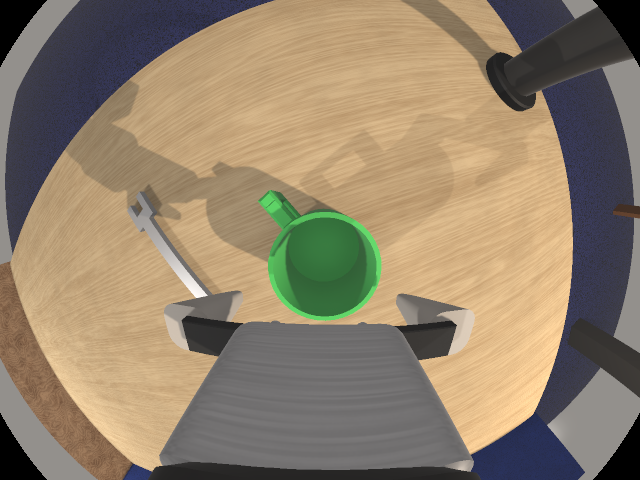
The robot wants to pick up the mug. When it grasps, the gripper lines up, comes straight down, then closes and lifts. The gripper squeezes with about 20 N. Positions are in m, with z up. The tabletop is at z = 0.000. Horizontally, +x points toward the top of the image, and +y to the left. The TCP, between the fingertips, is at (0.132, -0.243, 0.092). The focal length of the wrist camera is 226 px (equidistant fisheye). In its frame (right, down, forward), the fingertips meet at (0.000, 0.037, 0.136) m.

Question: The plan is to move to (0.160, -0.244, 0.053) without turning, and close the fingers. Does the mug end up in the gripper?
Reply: Yes.

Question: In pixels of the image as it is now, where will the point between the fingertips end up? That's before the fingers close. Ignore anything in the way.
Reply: (321, 244)

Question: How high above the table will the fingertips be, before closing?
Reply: 0.053 m
